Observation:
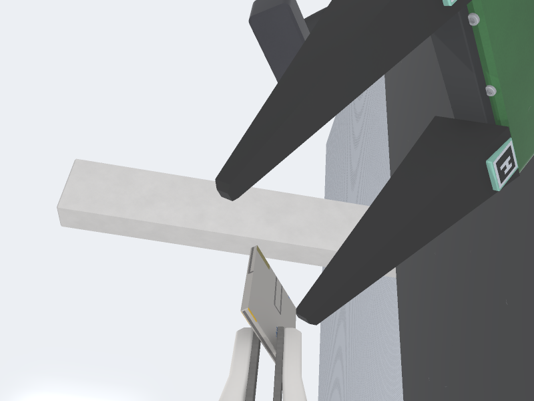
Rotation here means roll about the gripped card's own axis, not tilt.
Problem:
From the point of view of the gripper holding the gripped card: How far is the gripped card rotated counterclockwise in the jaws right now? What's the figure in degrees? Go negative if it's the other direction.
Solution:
27
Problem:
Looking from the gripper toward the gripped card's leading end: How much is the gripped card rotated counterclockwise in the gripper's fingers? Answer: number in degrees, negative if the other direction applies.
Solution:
27
